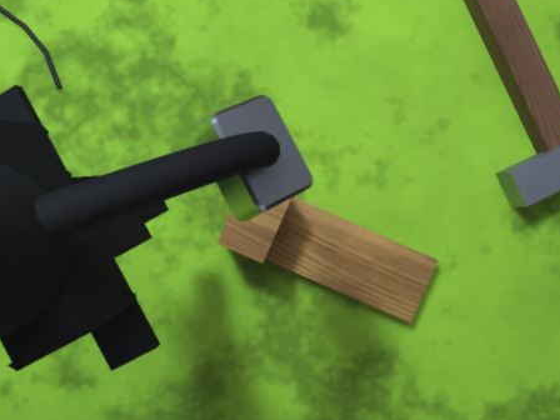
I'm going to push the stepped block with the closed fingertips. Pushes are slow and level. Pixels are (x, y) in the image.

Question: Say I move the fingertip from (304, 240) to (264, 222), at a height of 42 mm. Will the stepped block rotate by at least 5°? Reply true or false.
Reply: false
